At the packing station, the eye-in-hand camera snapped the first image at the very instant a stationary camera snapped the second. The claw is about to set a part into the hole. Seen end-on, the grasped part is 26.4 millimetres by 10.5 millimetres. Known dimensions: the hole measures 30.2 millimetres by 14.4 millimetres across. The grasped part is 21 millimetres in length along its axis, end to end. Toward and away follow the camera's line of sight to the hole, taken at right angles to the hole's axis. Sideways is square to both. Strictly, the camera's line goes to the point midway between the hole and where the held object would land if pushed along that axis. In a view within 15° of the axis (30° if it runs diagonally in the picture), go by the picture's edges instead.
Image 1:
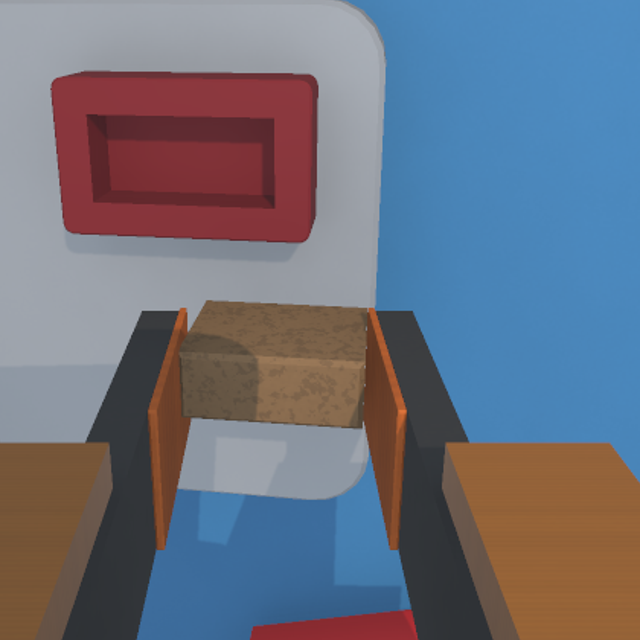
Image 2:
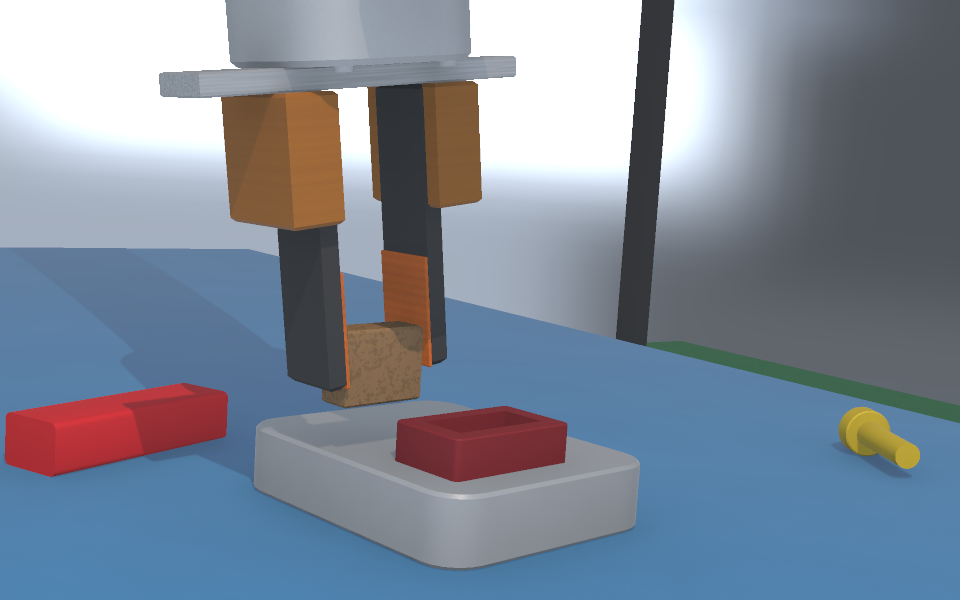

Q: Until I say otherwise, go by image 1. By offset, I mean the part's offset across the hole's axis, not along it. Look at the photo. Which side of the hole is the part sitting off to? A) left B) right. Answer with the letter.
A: B

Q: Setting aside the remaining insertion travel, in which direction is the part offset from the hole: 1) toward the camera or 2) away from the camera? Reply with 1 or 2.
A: 2

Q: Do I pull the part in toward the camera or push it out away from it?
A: Pull it in toward the camera, 15 mm.

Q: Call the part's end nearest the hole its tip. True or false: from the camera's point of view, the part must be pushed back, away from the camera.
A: False
